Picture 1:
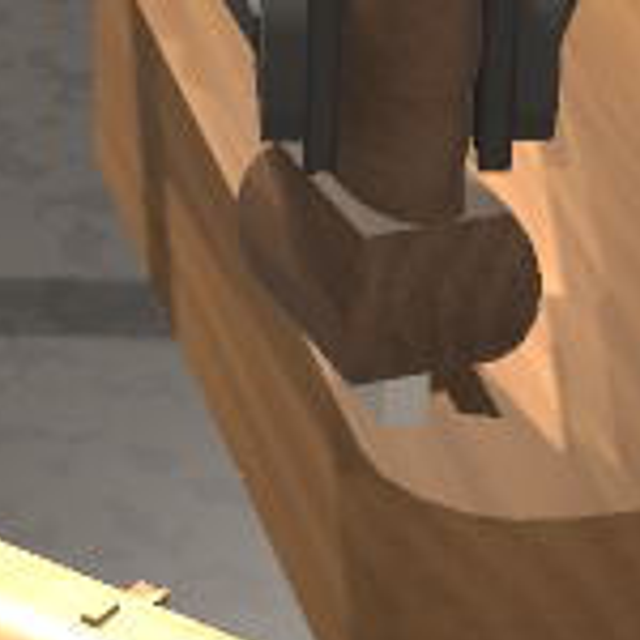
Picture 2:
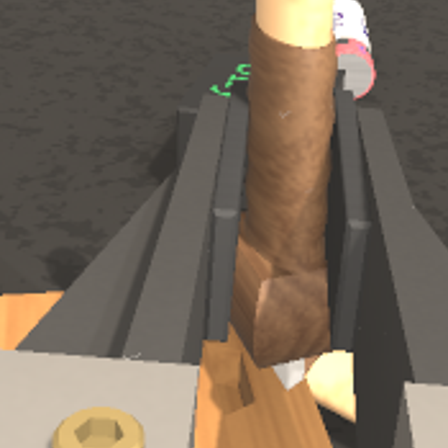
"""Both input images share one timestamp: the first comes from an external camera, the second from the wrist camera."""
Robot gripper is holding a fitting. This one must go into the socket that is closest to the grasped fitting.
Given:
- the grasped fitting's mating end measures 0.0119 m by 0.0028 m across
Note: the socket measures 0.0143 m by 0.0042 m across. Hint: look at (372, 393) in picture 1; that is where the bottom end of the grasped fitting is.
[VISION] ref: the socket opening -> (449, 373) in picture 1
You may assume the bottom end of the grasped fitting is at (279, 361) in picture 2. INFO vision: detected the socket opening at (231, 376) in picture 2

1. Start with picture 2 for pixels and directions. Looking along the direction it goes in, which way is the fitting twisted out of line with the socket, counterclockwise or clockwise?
It's twisted 10° counterclockwise out of line.

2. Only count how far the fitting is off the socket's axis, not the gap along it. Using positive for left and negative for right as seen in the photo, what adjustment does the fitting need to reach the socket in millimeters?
+6.0 mm

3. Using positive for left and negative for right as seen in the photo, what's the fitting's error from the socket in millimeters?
-6.0 mm

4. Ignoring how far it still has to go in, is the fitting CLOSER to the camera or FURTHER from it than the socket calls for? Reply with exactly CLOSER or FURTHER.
FURTHER

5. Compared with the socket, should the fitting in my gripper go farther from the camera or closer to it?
It should go closer to the camera.

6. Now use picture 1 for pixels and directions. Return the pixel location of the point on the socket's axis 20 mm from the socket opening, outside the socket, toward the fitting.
(466, 135)

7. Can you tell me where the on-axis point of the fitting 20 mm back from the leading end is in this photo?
(396, 153)

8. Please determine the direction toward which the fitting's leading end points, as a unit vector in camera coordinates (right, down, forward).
[-0.02, 0.78, 0.63]

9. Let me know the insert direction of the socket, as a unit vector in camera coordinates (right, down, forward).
[0.01, 0.77, 0.64]

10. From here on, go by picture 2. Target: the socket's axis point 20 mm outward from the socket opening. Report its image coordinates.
(239, 237)

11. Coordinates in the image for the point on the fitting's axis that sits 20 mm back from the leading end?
(284, 225)

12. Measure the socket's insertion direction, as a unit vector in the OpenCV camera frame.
[-0.07, 0.92, 0.39]

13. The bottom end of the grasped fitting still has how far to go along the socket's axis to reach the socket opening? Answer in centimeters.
0.02 cm

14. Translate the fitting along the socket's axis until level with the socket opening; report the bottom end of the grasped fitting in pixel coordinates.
(279, 362)

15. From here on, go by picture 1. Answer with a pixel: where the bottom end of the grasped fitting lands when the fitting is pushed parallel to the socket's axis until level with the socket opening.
(371, 396)
